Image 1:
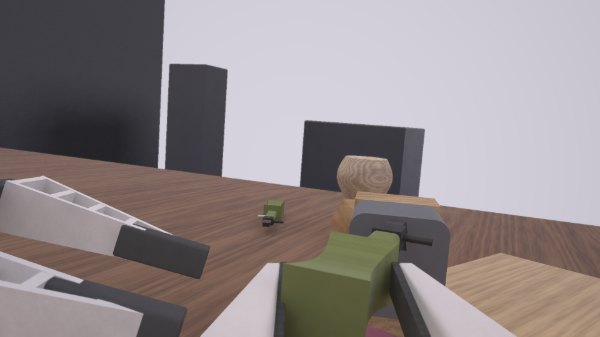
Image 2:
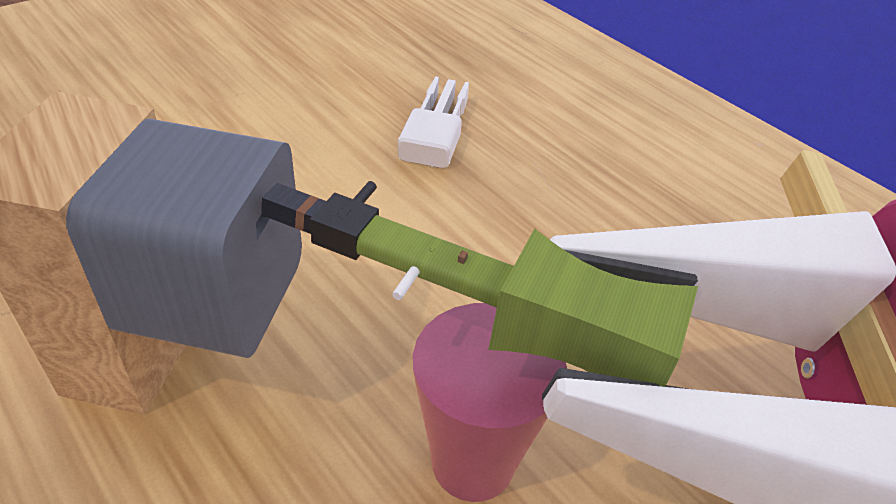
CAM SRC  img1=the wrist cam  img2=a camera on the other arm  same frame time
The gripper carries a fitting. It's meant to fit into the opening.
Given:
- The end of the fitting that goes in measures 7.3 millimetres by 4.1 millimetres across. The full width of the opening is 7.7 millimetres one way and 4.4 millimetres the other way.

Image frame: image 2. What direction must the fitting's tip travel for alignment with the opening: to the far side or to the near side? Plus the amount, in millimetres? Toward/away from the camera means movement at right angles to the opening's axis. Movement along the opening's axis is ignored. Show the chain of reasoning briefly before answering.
Image 2: tip at [270, 197], opening at [262, 221]
Image 1: tip at [398, 225], opening at [396, 244]
Let g be the gap along the axis, d the offset away from image 2's camera, and s the offset downward in image 2
s ≈ -5.3 mm
In image 2 it looks 0.6 mm out along the axis: 0.94 g + 0.35 d + 0.01 s = 0.6
In image 1 it looks -6.7 mm out along the axis: 0.24 g + 0.81 d + 0.53 s = -6.7
Solving: g = 2.8 mm, d = -5.6 mm
Answer: far side, 5.6 mm
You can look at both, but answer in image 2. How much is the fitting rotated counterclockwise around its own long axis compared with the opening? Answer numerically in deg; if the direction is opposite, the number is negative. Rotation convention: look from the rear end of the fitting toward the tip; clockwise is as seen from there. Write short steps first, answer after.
Across its tip, its midline runs from [260, 207] to [279, 188]
Matched to the opening, that would run from [260, 207] to [279, 187]
So it's rolled about 1° clockwise
Answer: -1
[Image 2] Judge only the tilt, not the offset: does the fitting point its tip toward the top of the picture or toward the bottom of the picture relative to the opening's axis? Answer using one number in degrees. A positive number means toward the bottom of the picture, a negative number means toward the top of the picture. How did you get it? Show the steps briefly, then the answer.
Tip at [270, 197]
50 mm back along its center line: [491, 281]
If it were straight, that would be at [506, 241]
The difference has a component of 41.8 px toward the bottom of the picture
At about 5.08 px/mm, that's 41.8 / 5.08 = 8.2 mm
Its rear end leans asin(8.2 / 50) = 9° that way, so its tip points toward the top of the picture
Answer: -9
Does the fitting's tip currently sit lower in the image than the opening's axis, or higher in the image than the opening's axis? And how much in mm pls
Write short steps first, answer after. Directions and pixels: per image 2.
Tip at [270, 197], opening at [262, 221]
Gap along the axis ≈ 2.7 mm
Pushed straight in, it lands at [257, 195]
Its miss has a component of 25.1 px toward the top of the picture
Scale that way ≈ 4.7 px/mm
Offset = 25.1 / 4.7 = 5.3 mm
Answer: higher, 5.3 mm
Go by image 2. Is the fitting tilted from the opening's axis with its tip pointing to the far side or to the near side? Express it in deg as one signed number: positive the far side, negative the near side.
8
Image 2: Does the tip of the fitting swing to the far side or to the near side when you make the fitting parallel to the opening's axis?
near side
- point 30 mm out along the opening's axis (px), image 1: [400, 267]
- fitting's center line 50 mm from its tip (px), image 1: [365, 262]
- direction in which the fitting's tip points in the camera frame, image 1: [0.37, -0.09, 0.92]
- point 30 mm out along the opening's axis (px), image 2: [396, 246]
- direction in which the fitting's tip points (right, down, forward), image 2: [-0.91, -0.34, 0.24]
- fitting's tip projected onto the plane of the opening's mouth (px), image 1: [397, 224]
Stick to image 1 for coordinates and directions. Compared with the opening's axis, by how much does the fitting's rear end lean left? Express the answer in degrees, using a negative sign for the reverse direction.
12
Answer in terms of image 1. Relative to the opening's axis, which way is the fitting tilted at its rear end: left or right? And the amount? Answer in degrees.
left, 12°
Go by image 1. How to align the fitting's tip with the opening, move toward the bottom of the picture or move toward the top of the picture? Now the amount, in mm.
down, 7.7 mm
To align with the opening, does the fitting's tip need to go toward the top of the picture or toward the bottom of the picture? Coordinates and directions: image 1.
down
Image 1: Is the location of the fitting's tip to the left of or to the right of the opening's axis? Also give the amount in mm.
right, 0.3 mm
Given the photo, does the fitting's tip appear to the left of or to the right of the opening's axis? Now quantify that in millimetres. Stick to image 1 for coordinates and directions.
right, 0.3 mm
